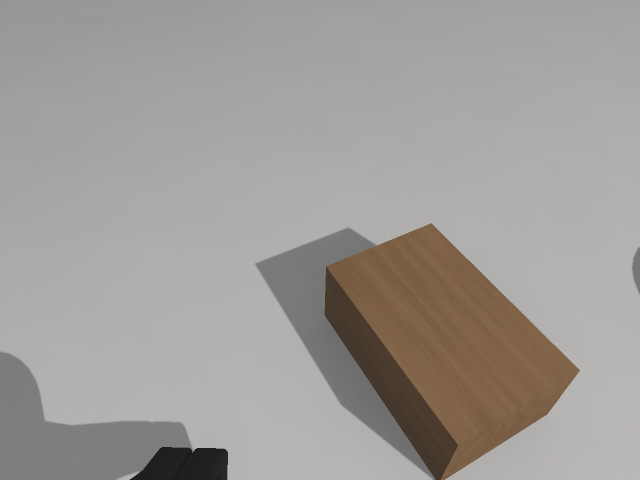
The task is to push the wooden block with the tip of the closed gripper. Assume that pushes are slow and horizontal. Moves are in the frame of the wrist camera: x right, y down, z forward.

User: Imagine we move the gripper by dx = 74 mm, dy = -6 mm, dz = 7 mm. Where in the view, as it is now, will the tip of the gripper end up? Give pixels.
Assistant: (466, 432)

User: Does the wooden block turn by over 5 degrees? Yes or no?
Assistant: Yes

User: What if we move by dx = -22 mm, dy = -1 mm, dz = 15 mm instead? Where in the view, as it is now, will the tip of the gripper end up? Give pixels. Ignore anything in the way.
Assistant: (132, 440)

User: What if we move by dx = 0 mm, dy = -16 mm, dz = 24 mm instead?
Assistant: (212, 381)

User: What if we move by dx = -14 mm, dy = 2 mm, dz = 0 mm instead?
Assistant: (141, 474)
